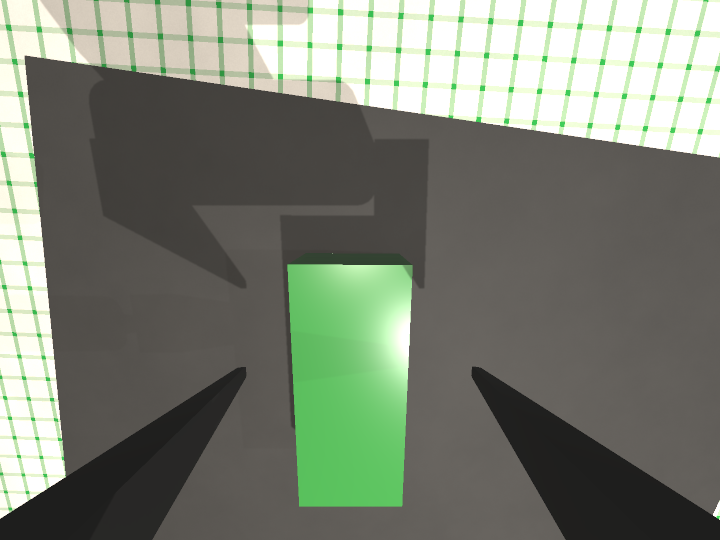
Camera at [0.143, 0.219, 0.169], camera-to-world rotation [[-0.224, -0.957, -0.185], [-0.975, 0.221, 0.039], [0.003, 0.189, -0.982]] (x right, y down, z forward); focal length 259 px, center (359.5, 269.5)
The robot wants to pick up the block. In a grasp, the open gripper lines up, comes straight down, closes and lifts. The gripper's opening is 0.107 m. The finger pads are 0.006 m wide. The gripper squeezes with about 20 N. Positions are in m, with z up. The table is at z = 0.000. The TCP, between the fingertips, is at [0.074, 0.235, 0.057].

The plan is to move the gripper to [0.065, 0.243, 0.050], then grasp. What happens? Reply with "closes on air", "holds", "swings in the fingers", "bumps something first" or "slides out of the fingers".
closes on air
